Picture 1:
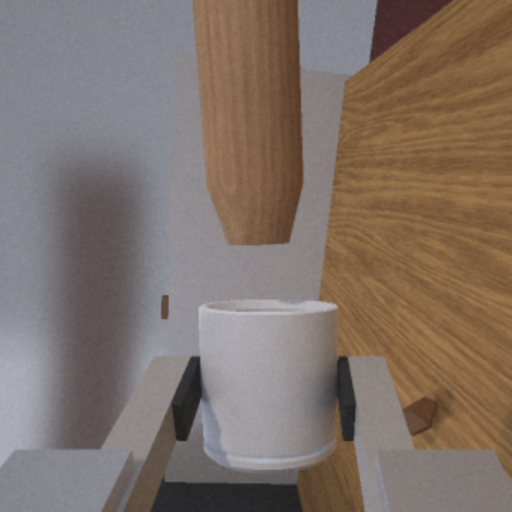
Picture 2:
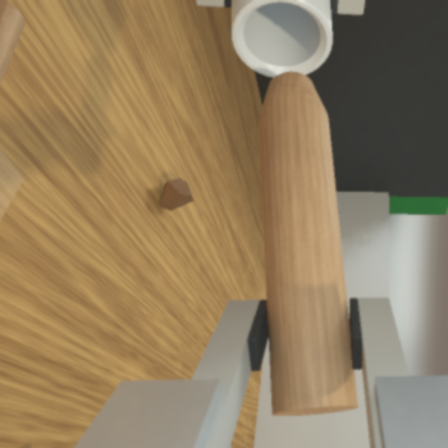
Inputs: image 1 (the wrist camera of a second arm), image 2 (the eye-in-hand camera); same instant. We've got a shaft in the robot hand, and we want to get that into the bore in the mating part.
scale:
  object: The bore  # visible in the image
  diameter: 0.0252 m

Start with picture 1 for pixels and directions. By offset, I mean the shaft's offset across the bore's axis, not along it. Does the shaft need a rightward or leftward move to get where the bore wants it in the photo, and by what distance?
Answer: Rightward, 2.2 mm
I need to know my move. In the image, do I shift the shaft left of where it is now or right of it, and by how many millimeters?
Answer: Right of it, 2.2 mm
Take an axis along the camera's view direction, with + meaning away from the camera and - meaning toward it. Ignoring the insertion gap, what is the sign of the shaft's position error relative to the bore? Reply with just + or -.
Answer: +
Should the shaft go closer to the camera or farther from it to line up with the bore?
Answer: Closer
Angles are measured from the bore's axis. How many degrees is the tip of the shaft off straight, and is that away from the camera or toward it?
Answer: 4°, away from the camera
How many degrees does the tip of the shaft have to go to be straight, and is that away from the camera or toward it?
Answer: 4°, toward the camera
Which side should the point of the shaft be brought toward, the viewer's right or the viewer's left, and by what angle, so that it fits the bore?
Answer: The viewer's left, 2°
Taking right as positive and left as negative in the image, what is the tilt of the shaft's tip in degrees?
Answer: 2°
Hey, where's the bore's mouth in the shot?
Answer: (269, 305)
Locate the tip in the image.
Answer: (258, 243)
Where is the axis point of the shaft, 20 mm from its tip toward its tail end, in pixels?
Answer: (253, 153)
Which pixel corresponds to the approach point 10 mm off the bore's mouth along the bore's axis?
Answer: (268, 261)
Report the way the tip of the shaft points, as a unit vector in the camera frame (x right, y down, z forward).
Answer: [0.03, 0.96, 0.26]
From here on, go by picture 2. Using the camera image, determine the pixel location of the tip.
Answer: (291, 89)
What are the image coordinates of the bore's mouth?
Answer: (282, 42)
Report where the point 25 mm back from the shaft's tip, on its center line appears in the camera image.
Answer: (296, 153)
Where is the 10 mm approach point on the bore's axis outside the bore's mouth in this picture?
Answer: (283, 67)
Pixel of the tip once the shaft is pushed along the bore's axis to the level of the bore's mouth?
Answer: (290, 53)
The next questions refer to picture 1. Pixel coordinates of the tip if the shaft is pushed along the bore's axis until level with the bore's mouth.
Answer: (259, 303)
